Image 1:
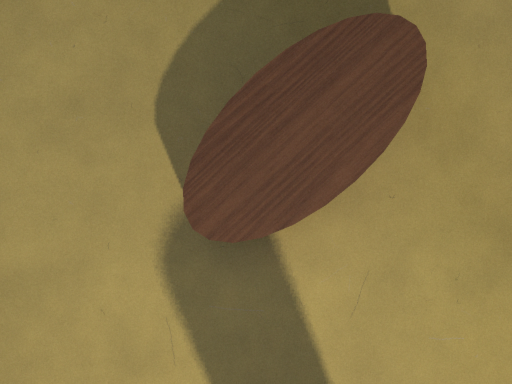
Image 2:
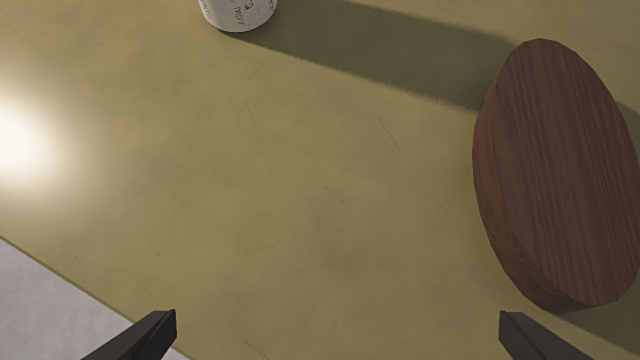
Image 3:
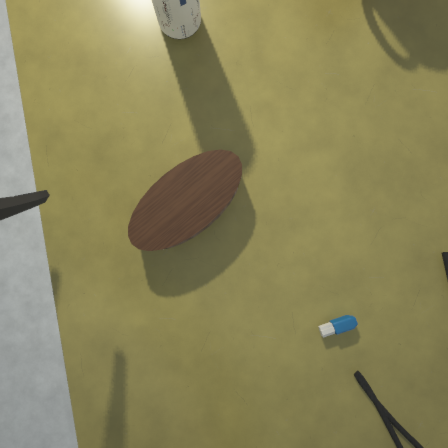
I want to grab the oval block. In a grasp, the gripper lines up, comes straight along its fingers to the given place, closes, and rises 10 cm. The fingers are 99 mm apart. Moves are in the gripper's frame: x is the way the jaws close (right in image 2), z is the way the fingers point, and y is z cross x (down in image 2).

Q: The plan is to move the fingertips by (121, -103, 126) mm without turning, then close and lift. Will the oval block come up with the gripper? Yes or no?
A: No

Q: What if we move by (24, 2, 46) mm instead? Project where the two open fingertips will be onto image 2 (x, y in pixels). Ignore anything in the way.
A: (273, 276) and (518, 277)

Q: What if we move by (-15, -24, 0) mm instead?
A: (125, 247) and (452, 247)

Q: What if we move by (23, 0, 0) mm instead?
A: (250, 323) and (575, 325)

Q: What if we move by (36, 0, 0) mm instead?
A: (293, 323) and (620, 325)

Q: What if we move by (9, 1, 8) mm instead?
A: (212, 316) and (517, 317)

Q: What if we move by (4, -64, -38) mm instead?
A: (116, 115) and (599, 110)

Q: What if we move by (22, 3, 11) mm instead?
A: (254, 318) and (555, 319)
